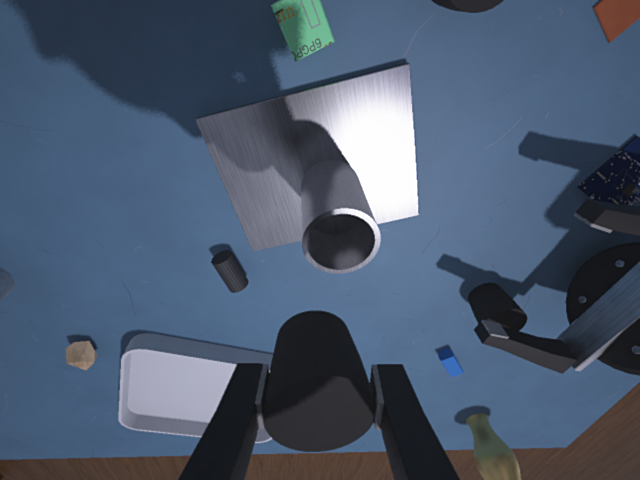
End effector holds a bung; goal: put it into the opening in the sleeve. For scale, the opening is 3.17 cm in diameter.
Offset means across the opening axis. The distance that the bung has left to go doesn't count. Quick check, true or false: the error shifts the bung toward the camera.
False
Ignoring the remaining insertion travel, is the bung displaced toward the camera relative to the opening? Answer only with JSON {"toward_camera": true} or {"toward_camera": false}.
{"toward_camera": false}
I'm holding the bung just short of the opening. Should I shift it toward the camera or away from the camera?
I should shift it toward the camera.
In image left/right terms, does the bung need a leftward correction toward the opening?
No
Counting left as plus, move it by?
-15.9 mm
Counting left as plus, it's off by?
15.9 mm
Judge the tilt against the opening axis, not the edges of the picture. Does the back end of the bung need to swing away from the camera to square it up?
Yes
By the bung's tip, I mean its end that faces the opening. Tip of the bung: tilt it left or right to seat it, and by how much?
Right by 3°
